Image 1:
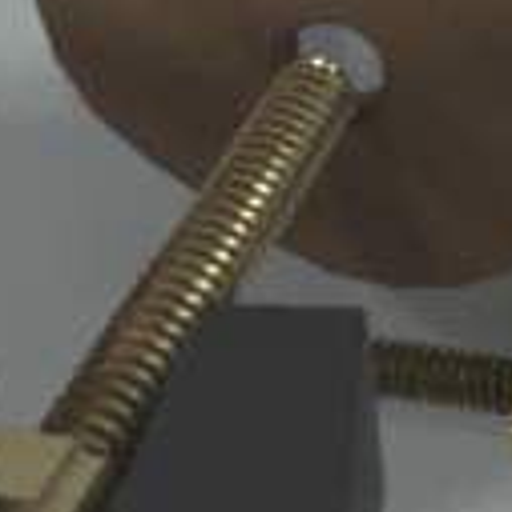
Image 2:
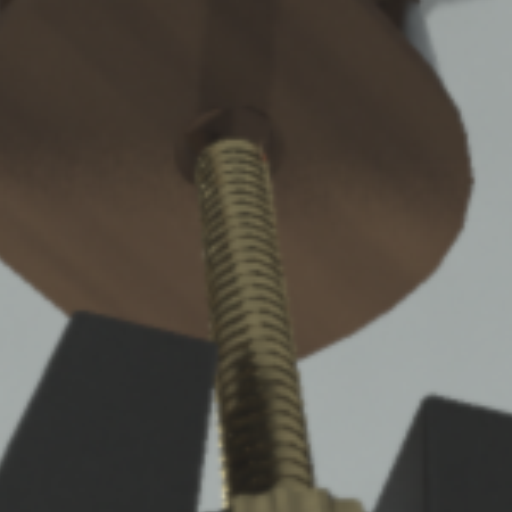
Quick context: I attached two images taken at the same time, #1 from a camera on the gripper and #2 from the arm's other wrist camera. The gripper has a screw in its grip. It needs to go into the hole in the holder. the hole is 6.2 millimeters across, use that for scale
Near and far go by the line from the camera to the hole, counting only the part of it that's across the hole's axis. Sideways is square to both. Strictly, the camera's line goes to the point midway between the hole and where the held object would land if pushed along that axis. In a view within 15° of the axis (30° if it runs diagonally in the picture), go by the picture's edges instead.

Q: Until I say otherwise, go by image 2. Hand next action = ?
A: It's lined up and straight, so push it straight in.

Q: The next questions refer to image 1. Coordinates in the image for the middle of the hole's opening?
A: (330, 74)

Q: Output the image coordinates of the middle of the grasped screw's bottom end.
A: (319, 89)

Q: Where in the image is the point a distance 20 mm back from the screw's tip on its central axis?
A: (178, 306)

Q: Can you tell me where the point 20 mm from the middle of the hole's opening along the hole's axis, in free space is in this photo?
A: (190, 274)

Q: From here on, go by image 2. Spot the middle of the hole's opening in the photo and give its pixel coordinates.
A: (230, 150)

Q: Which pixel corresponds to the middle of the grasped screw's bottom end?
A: (231, 165)

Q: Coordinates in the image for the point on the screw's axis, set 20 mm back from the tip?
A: (255, 369)

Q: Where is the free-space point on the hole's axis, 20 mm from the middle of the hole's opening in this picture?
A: (250, 357)

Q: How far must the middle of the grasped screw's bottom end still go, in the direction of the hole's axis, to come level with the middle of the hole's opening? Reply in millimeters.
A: 1.7 mm

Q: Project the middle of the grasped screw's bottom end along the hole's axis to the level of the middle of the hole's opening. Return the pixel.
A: (230, 150)

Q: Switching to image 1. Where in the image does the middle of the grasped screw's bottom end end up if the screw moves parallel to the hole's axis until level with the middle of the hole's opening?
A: (330, 74)
